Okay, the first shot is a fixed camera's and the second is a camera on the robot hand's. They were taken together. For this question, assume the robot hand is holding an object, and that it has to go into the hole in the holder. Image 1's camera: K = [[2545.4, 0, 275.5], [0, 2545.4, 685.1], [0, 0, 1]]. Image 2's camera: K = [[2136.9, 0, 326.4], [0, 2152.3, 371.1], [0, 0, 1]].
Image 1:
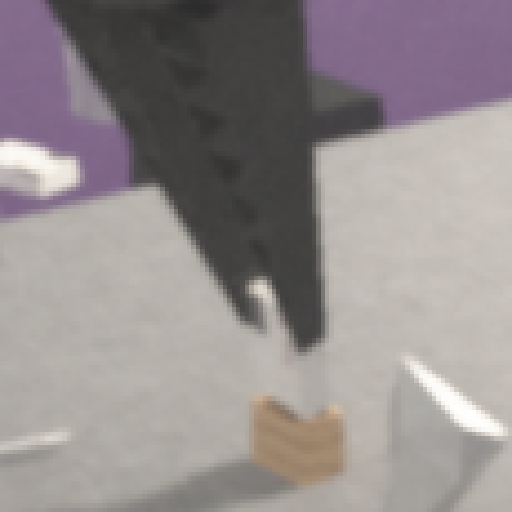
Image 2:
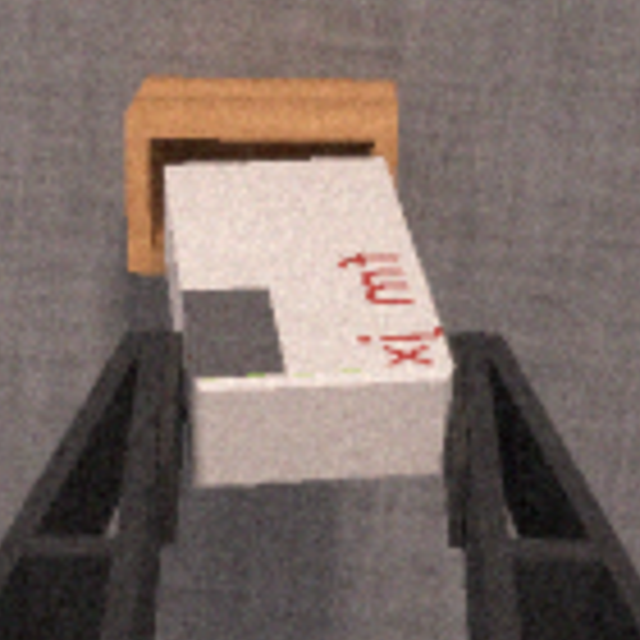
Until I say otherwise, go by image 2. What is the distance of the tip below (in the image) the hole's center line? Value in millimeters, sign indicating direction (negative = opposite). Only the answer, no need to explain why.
0.3
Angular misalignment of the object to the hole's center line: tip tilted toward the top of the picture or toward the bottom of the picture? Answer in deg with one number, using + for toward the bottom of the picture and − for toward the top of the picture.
-13.7
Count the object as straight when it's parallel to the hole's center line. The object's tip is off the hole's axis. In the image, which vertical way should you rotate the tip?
Down
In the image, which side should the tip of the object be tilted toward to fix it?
Right
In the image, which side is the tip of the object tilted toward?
Left
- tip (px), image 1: [298, 399]
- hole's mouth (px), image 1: [296, 406]
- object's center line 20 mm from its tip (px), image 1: [288, 337]
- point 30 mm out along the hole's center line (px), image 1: [293, 296]
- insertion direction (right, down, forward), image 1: [0.03, 0.87, 0.49]
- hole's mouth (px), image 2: [261, 196]
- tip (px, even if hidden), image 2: [273, 206]
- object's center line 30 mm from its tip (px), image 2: [317, 404]
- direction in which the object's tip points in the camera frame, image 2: [-0.13, -0.53, 0.84]
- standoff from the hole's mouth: 2.3 mm
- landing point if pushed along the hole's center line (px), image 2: [274, 200]
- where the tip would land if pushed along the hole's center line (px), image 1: [298, 407]
